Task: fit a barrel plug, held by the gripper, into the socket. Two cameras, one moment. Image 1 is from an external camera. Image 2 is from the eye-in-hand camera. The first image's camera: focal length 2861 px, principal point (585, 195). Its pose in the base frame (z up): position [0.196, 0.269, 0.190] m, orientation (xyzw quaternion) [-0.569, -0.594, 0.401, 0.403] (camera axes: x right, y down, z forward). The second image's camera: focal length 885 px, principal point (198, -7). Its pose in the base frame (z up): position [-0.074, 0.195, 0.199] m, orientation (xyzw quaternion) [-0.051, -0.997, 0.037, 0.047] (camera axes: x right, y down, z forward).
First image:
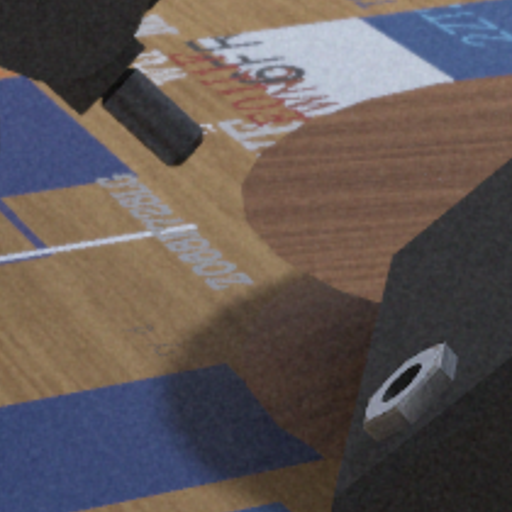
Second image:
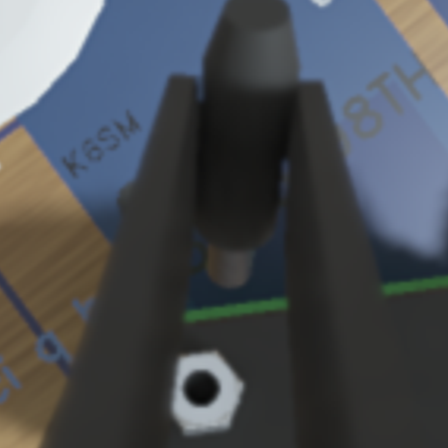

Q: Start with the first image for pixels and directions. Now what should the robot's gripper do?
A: Swing the barrel plug's rear end 3° right and 5° towards the camera, pivoting on its leading end. Move the barrel plug 0.9 mm left and 3.5 mm towards the camera. Then slide it straight in.
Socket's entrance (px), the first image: (401, 383)
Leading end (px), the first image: (191, 153)
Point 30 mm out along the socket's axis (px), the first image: (207, 182)
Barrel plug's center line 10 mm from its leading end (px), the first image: (120, 88)
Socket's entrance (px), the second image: (201, 388)
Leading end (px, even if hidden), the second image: (228, 272)
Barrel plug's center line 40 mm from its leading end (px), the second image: (254, 30)
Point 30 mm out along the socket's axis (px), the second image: (200, 289)
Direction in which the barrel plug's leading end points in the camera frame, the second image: [-0.04, 0.79, 0.61]
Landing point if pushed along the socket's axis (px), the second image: (224, 382)
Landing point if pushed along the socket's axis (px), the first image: (402, 371)

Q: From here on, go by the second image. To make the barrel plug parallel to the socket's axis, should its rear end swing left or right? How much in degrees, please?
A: Left, 3°
